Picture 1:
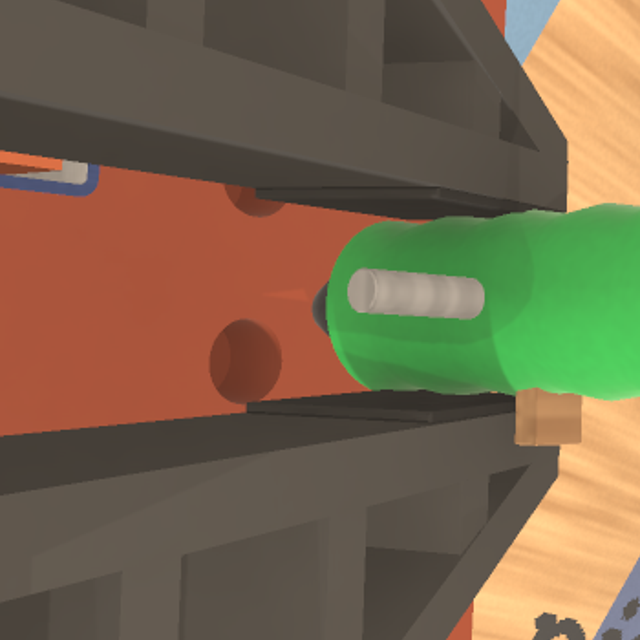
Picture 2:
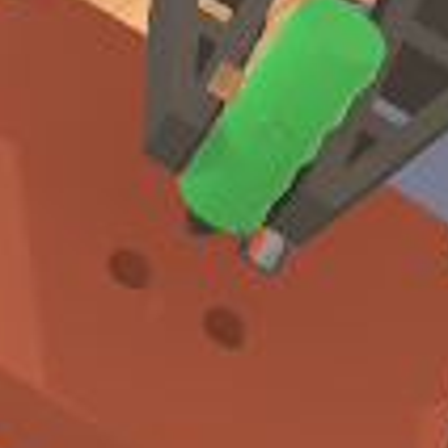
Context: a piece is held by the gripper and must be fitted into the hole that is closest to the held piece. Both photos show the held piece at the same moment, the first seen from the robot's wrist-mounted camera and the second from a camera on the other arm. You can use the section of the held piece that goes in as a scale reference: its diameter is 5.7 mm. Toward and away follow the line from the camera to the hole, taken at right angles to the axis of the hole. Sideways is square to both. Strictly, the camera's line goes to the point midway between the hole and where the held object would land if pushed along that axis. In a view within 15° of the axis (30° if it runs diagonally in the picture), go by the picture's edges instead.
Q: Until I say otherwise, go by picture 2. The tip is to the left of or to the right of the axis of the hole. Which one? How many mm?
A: 4 mm right

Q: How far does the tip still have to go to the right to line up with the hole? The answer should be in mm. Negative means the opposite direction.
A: -4

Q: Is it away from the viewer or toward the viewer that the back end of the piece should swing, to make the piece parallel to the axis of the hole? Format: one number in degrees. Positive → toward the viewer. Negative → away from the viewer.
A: -1

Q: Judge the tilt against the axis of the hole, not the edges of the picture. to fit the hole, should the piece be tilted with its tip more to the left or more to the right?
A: right

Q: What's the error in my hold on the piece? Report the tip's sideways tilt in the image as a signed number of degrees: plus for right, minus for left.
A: -2°
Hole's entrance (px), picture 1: (246, 361)
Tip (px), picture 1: (330, 308)
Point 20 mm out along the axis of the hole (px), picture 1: (425, 374)
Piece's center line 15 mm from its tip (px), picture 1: (482, 304)
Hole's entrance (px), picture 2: (130, 268)
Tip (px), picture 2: (196, 227)
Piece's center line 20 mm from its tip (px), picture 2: (275, 121)
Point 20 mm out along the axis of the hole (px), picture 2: (196, 166)
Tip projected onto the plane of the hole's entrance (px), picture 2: (160, 280)
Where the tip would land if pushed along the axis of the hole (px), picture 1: (238, 305)

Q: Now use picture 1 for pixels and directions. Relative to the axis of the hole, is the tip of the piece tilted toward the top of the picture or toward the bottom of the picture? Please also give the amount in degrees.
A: 2 degrees down
